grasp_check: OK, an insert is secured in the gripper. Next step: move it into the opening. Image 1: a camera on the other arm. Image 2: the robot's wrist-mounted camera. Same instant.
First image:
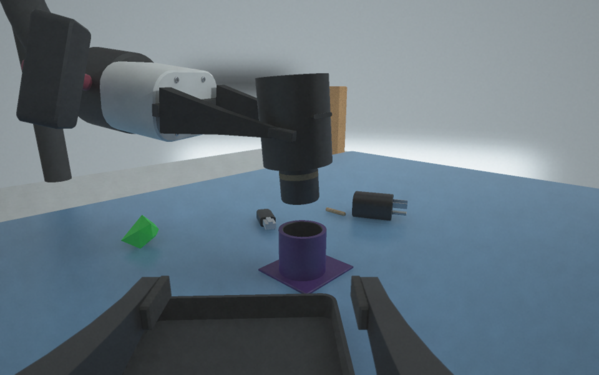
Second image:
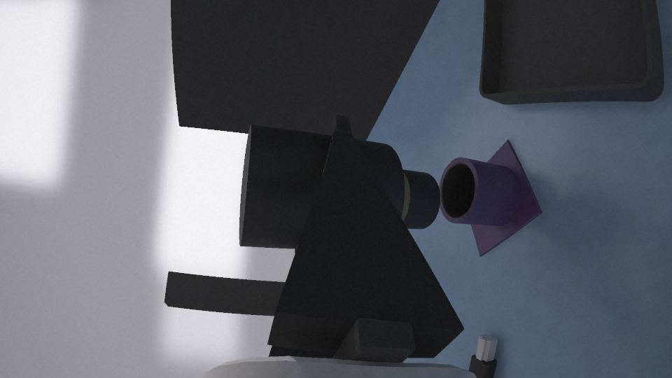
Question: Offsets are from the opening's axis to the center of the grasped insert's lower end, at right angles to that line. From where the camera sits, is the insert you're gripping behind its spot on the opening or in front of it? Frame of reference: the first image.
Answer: Behind
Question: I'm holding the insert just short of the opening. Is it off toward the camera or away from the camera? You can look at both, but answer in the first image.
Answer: It's off away from the camera.
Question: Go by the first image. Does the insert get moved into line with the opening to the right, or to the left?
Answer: right
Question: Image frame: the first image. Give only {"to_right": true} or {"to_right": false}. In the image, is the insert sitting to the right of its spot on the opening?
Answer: {"to_right": false}
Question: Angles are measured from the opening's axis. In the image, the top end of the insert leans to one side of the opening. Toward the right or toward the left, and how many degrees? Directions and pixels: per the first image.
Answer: Toward the left, 4°
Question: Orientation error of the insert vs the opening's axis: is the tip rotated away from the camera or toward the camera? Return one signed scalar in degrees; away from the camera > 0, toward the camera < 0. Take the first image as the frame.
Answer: 0
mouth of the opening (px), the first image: (302, 228)
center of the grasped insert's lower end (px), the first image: (300, 199)
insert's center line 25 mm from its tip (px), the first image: (298, 169)
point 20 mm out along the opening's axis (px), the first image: (302, 205)
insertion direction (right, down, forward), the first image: [0.00, 0.96, 0.27]
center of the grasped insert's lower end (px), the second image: (423, 200)
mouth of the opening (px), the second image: (456, 190)
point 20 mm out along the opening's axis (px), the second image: (429, 186)
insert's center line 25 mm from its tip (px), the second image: (385, 197)
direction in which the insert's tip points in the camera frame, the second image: [0.94, 0.09, 0.32]
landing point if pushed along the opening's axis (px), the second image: (455, 204)
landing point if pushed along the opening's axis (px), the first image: (300, 224)
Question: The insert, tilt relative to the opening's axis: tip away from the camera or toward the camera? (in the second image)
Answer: away
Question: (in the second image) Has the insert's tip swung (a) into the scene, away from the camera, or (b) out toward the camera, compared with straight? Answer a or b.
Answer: a
